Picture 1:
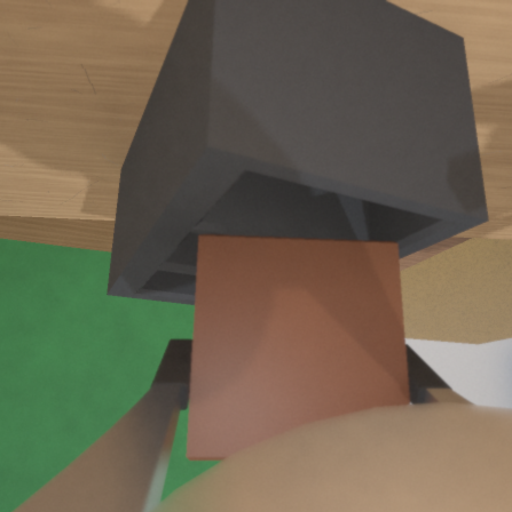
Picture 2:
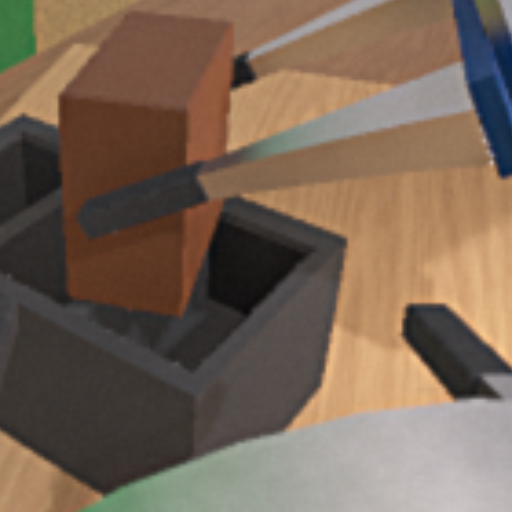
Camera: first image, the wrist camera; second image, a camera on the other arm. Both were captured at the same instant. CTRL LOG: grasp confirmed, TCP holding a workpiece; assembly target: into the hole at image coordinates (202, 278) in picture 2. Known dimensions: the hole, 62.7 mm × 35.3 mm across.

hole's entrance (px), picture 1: (322, 226)
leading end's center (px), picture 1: (293, 254)
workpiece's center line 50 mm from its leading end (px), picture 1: (294, 415)
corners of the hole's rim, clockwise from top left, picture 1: (249, 175), (446, 224), (371, 259), (201, 227)
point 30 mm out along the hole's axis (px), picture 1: (325, 326)
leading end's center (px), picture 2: (152, 247)
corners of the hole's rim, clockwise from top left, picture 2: (83, 311), (211, 210), (308, 249), (190, 365)
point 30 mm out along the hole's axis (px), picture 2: (206, 189)
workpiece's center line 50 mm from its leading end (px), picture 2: (154, 92)
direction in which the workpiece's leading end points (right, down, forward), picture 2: [-0.03, 0.85, 0.52]
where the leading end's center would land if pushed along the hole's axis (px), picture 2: (152, 256)
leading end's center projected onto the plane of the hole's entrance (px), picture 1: (293, 244)

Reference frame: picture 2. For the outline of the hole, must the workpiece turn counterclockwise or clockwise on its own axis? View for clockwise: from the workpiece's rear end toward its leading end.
clockwise

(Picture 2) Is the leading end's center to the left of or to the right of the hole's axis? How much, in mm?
left, 14.6 mm

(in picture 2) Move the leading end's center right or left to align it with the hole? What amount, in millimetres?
right, 14.6 mm

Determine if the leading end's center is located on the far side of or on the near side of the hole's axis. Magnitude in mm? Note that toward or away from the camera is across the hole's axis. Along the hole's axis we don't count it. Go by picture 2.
far side, 10.0 mm

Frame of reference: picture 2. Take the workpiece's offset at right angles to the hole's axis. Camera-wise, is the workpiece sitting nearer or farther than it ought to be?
farther
